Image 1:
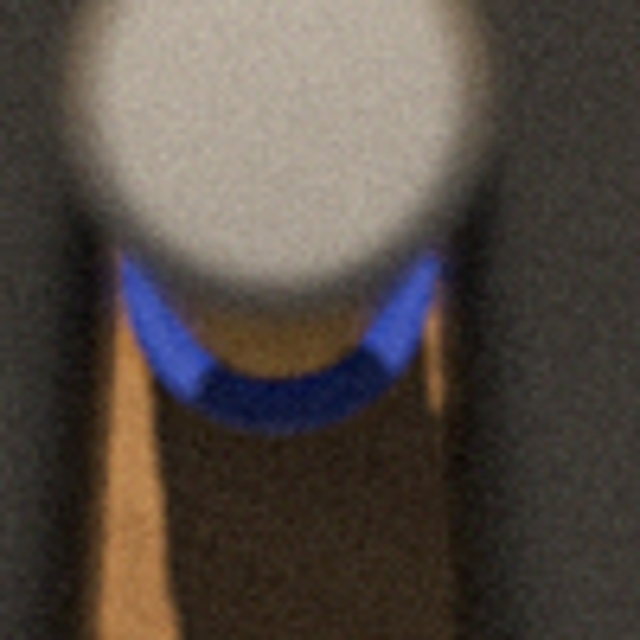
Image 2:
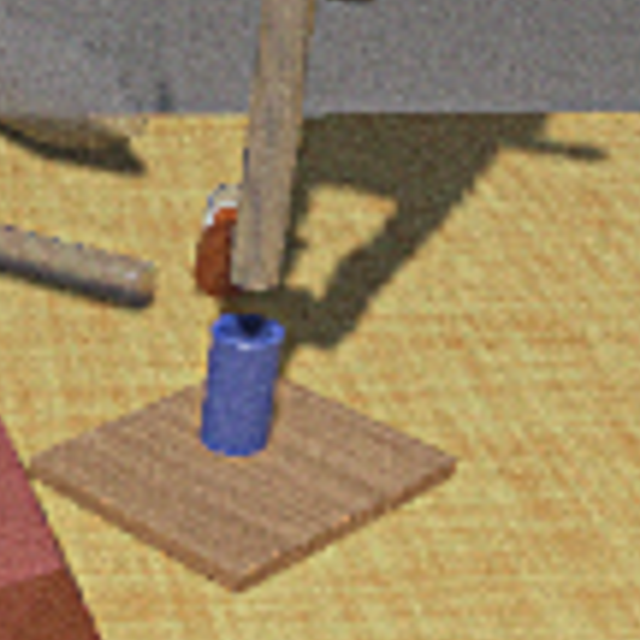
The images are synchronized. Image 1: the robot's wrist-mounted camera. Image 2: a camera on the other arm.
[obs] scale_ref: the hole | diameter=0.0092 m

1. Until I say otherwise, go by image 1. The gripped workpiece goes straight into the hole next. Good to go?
Yes. It's lined up and straight, so push it straight in.
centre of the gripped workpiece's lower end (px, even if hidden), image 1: [277, 257]
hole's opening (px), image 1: [278, 265]
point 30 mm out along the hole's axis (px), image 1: [279, 229]
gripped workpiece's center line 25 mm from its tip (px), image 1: [277, 225]
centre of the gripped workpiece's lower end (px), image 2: [253, 282]
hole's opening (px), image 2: [247, 328]
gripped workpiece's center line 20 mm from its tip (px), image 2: [267, 173]
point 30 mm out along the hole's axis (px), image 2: [268, 166]
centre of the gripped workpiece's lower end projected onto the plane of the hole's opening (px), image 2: [247, 328]
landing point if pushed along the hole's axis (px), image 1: [277, 266]
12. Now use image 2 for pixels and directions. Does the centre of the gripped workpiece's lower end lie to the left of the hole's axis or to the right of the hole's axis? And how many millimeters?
0 mm
